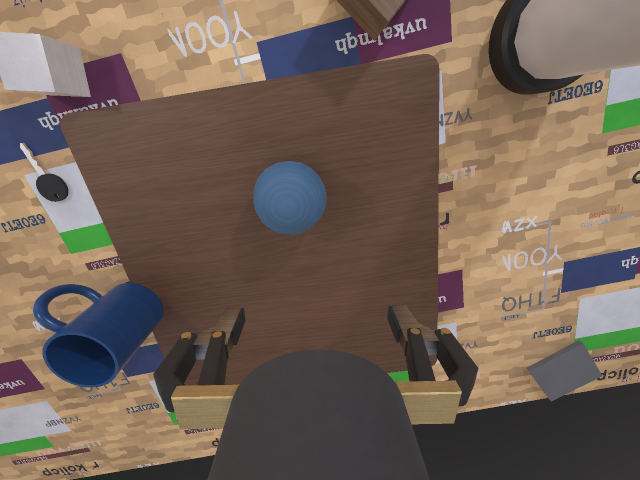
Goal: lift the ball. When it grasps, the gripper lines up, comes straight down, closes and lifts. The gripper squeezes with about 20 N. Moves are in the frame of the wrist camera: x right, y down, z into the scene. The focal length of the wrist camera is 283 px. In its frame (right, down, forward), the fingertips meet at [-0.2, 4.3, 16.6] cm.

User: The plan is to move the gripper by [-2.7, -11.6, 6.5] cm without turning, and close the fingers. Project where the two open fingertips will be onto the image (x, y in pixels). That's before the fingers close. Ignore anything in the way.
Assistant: [233, 151] and [336, 150]

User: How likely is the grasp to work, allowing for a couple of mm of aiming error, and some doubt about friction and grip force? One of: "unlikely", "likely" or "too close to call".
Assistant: unlikely

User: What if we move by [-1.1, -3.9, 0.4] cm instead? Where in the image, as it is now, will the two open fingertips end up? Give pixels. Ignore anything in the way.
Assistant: [227, 247] and [367, 245]

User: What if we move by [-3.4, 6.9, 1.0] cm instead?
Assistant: [194, 422] and [330, 419]
